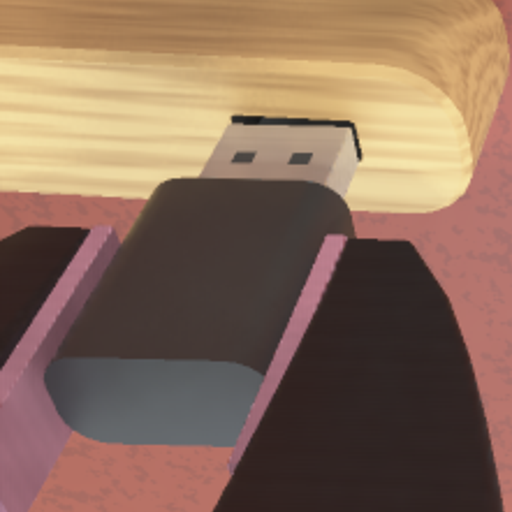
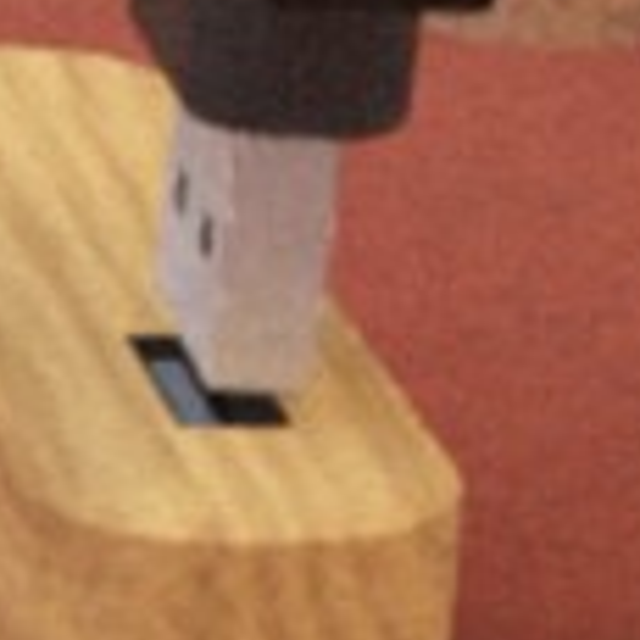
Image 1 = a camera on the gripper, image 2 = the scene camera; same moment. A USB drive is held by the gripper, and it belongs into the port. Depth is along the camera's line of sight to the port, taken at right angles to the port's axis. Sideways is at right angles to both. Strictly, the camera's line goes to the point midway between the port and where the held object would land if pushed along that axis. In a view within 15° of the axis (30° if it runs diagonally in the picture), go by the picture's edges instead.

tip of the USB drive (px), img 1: (294, 143)
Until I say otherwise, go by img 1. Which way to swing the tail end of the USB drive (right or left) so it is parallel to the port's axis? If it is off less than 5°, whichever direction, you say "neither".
neither
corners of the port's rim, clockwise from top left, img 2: (121, 332), (234, 332), (296, 427), (178, 429)
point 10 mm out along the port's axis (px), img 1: (263, 201)
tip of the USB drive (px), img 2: (231, 340)
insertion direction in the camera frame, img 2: [-0.11, 0.96, 0.26]
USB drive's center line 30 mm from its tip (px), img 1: (190, 355)
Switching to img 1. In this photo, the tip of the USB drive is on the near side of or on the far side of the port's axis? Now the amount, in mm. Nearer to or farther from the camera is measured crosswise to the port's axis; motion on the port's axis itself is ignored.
near side, 0.9 mm
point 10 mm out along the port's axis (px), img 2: (223, 155)
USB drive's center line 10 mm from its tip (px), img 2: (258, 119)
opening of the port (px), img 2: (207, 379)
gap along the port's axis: 1.9 mm
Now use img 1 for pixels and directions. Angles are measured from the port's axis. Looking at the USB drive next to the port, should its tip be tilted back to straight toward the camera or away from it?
Its tip should be tilted back toward the camera.
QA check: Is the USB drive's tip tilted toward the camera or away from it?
The tip is tilted 3.2° away from the camera.
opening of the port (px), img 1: (297, 138)
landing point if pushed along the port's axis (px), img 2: (227, 382)
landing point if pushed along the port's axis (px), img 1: (300, 132)
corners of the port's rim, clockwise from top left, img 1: (229, 114), (354, 121), (363, 162), (241, 155)
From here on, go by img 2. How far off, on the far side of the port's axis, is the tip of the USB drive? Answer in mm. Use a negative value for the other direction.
-0.3
